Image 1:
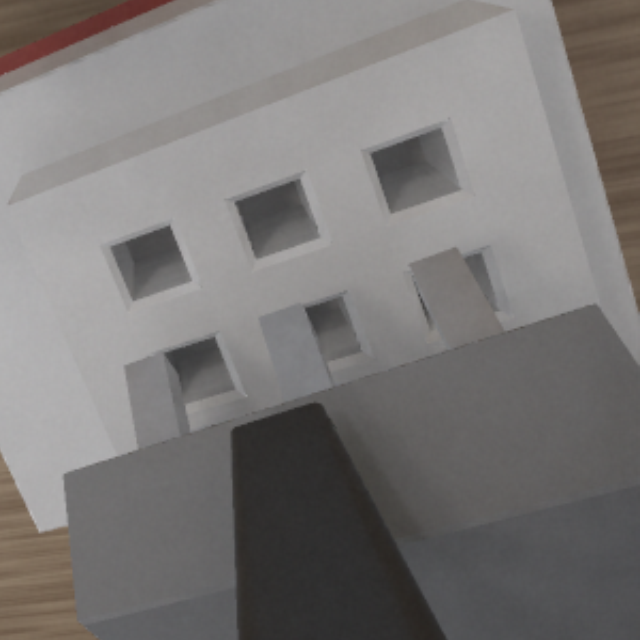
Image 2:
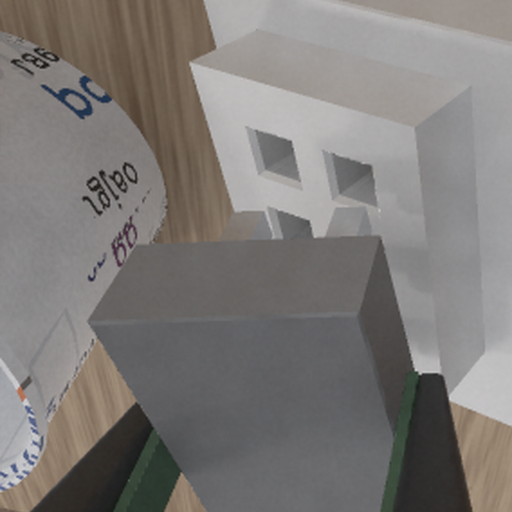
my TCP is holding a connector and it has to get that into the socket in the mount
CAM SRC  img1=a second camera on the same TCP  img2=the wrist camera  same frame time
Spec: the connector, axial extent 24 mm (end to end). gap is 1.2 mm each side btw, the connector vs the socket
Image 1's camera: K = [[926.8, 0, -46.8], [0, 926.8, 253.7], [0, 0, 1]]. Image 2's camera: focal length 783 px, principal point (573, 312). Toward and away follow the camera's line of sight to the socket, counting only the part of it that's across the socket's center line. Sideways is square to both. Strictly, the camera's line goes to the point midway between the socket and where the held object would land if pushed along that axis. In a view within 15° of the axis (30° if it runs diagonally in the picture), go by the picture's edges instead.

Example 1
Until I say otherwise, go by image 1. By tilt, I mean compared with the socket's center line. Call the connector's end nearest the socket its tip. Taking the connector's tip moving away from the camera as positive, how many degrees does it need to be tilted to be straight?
27°
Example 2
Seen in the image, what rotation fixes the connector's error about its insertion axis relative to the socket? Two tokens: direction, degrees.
clockwise 4
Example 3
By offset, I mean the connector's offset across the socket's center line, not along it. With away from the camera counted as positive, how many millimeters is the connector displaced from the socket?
4.7 mm
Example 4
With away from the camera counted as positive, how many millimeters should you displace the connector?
-4.7 mm
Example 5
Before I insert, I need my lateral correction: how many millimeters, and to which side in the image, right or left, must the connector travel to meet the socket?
2.1 mm, right
